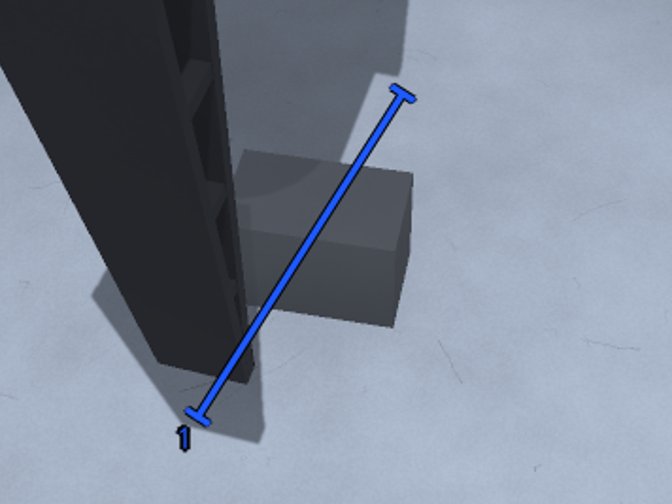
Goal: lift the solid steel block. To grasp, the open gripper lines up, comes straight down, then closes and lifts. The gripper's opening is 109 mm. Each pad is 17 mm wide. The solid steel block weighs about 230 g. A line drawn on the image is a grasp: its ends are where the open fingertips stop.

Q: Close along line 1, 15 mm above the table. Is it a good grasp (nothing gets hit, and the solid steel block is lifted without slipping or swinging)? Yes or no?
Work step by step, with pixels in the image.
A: Open fingertips: (197, 416) and (402, 93)
Way in: clear.
The fingers overlap it by 15 mm from their tips.
Width at the pads: 28 mm
Once gripped, the pads press on it head-on.
Weight: about 230 g
Center of mass: (319, 239), 2 mm horizontally from the middle of where it's gripped
The pads can hold that.
Answer: Yes
